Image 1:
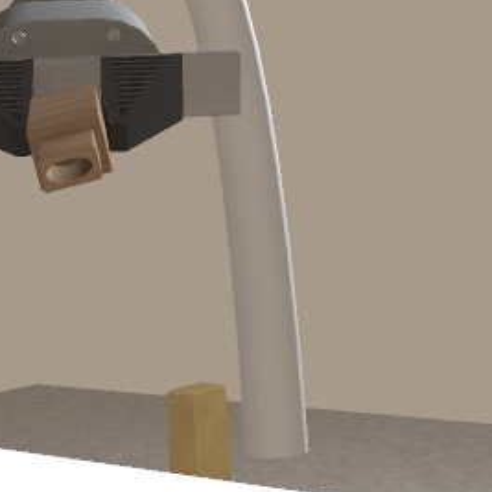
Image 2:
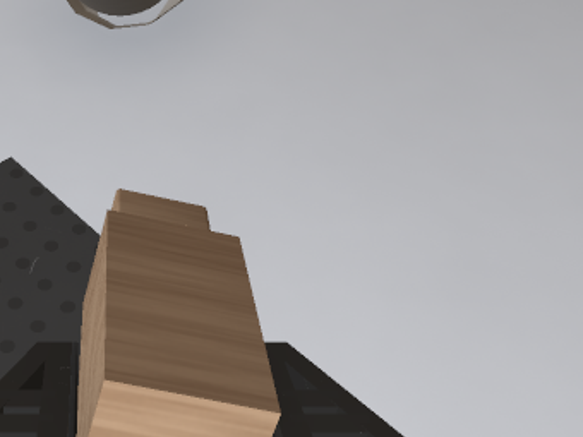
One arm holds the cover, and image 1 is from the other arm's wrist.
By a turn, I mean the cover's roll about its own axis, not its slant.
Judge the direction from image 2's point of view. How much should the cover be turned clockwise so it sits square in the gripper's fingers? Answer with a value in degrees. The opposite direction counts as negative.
-12.7
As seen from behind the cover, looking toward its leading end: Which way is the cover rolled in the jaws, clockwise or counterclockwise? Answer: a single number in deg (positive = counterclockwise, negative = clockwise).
-12.7
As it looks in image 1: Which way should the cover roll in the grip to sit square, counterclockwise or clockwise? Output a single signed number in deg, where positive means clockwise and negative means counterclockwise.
12.7
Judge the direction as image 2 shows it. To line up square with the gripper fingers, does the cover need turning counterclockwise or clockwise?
Counterclockwise
